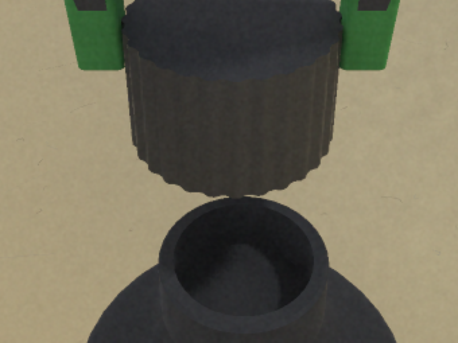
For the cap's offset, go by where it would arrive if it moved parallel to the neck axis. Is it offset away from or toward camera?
Away

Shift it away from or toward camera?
Toward

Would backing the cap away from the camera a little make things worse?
Yes

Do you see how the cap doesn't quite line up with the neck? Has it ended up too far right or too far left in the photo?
It's ended up too far left.

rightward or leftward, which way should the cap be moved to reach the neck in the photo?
rightward

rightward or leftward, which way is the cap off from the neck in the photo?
leftward
